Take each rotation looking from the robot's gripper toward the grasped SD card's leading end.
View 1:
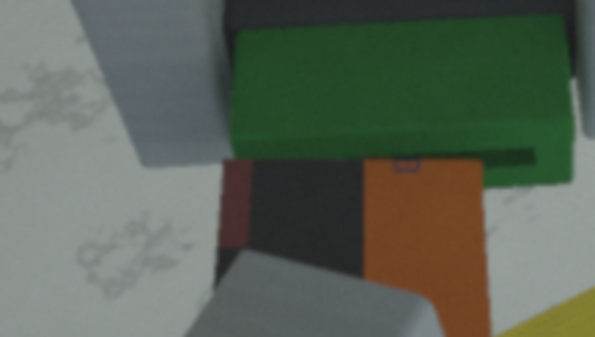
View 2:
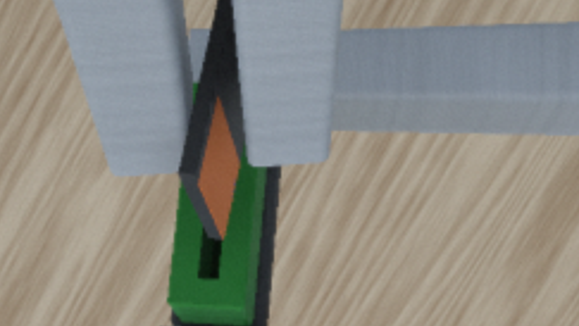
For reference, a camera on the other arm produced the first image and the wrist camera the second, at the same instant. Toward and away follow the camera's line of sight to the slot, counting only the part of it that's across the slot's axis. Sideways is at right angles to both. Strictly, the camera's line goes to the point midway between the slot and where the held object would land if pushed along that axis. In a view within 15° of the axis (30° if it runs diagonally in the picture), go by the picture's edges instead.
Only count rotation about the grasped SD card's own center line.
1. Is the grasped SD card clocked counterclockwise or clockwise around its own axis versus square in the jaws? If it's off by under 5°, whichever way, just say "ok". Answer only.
Clockwise
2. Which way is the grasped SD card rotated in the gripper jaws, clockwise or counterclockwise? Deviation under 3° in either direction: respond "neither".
Clockwise
